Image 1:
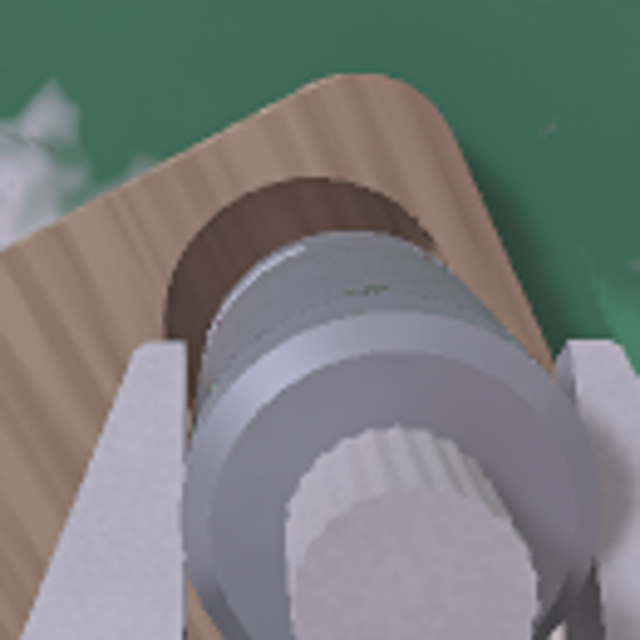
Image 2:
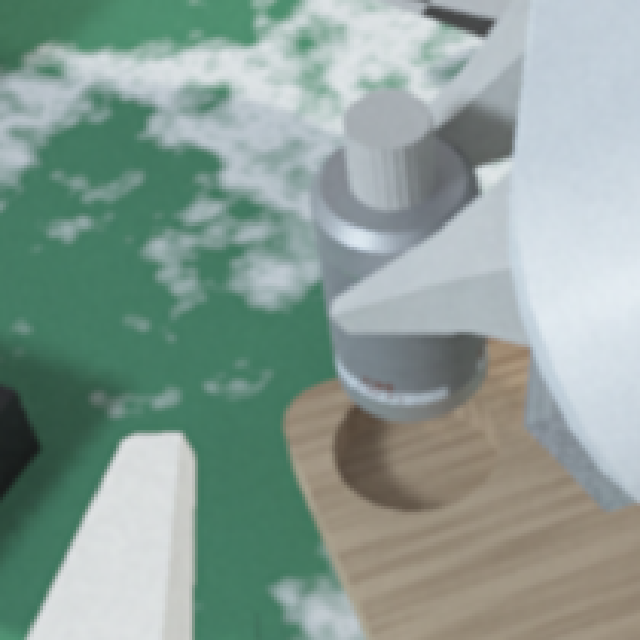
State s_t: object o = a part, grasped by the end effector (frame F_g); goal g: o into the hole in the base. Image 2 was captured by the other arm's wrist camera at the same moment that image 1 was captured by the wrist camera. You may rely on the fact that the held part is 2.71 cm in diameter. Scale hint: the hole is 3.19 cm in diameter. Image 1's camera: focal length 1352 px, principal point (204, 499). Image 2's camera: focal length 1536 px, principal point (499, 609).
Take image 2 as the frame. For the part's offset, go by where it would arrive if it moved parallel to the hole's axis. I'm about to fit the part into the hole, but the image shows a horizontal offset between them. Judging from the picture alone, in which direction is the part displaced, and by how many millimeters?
Right, 1 mm.
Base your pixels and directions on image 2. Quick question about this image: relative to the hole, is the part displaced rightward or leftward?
It's displaced rightward.
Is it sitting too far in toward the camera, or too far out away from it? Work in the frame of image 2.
Too far out away from it
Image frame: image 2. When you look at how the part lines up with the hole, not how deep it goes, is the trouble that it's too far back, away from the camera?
Yes
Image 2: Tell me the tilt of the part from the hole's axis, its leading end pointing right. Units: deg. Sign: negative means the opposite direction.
0
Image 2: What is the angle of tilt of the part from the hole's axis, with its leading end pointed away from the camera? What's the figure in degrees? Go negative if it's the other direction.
+1
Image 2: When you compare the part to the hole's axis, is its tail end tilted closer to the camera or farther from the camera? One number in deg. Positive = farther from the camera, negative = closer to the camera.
-1
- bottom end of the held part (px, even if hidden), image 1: (346, 372)
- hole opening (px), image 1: (310, 329)
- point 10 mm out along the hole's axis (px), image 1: (317, 348)
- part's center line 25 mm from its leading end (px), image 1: (367, 445)
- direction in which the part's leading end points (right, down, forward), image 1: [0.03, -0.31, 0.95]
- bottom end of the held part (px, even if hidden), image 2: (414, 370)
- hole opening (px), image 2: (416, 444)
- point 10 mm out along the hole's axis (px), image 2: (412, 410)
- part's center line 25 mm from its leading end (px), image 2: (403, 271)
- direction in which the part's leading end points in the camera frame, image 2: [0.02, 0.53, 0.85]
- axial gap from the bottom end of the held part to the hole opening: 18 mm
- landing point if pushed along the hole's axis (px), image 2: (420, 436)
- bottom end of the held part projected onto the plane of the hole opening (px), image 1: (330, 334)
